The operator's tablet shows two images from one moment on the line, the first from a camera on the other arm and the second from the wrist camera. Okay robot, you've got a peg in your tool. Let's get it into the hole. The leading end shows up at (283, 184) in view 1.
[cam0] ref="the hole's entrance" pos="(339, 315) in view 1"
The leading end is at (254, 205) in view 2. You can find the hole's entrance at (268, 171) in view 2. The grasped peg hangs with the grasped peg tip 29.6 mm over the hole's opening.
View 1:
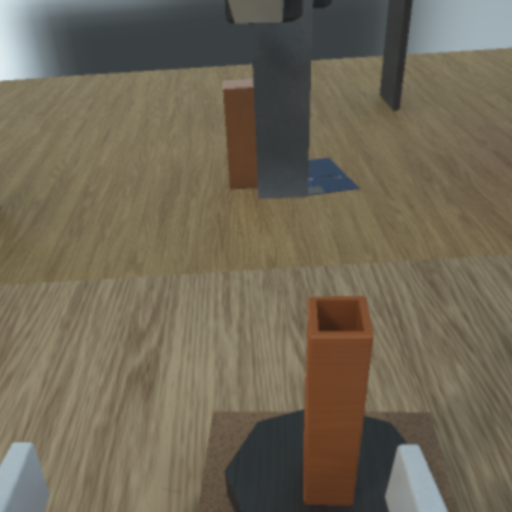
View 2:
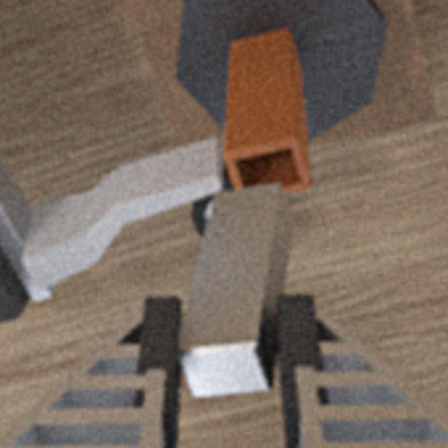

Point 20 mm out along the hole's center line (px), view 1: (345, 230)
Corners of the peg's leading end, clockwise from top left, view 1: (263, 171), (302, 170), (304, 198), (261, 199)
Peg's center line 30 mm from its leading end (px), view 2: (232, 324)
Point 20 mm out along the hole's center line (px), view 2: (269, 227)
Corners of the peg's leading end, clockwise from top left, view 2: (219, 193), (278, 184), (289, 218), (231, 226)
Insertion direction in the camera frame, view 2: [0.05, -0.41, 0.91]
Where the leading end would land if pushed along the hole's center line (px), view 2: (255, 124)
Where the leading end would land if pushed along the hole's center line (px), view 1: (283, 314)
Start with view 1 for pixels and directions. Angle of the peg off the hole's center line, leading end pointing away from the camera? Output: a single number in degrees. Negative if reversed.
+7
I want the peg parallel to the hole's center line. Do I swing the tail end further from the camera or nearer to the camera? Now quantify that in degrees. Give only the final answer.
Further, 7°
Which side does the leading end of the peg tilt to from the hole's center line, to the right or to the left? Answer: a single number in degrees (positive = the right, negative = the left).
0
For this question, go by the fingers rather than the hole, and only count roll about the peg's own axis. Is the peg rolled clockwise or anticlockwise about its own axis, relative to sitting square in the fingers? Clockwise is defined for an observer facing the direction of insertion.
Anticlockwise
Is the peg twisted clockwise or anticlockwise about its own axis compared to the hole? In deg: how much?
Anticlockwise, 1°
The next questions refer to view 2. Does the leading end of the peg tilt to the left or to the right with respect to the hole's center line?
Right
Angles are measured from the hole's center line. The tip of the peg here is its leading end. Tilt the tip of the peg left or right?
Left
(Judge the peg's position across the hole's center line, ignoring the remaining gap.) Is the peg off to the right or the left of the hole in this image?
The left
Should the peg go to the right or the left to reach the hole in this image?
The right
